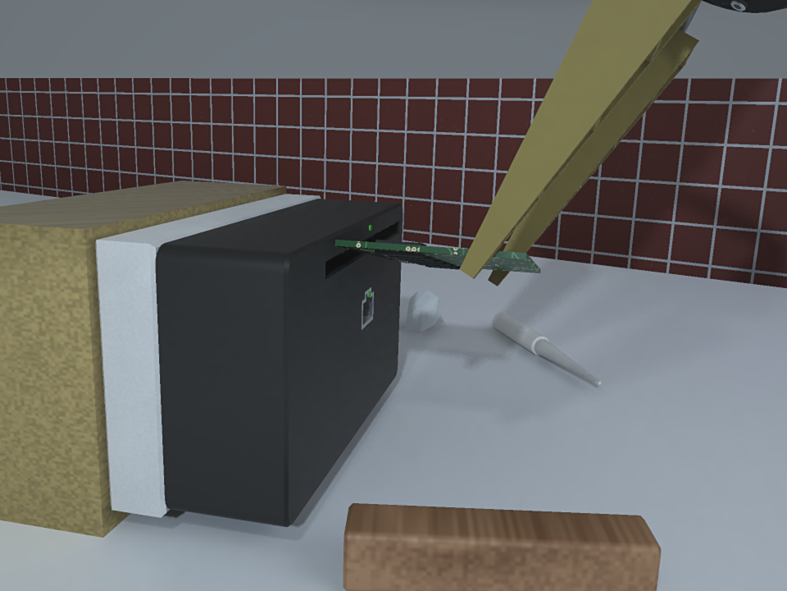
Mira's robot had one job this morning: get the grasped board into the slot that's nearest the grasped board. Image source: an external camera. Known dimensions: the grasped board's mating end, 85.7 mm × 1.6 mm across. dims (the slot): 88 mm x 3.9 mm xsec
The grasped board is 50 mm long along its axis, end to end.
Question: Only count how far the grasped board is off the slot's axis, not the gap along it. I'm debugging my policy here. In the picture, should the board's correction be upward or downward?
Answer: Upward
